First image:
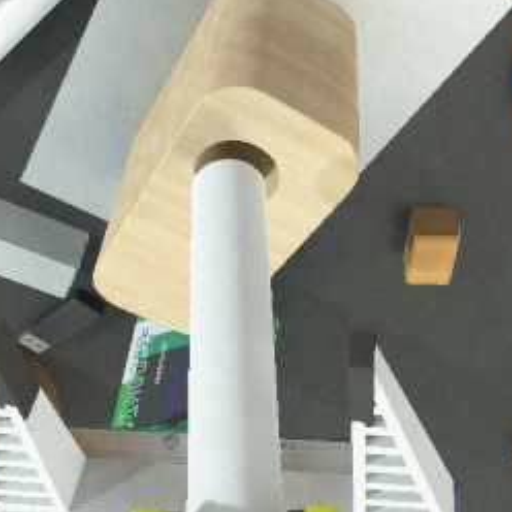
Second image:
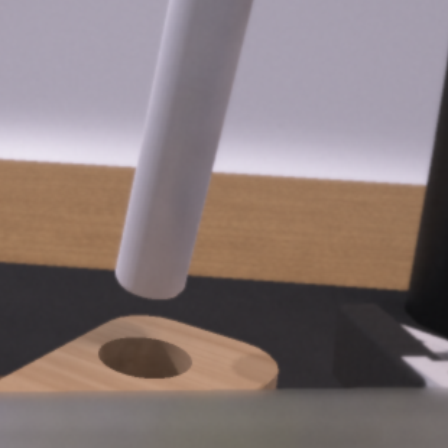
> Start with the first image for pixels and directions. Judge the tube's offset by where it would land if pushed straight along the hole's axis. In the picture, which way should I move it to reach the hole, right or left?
right
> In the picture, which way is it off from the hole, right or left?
left
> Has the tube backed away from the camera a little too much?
No
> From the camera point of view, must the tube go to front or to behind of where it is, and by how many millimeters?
To behind, 7 mm
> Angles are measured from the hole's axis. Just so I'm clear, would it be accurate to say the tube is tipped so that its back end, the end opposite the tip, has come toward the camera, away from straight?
No
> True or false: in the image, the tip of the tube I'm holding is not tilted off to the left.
False
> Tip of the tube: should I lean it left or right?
Right.
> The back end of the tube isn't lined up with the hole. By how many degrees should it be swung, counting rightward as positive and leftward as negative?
-7°
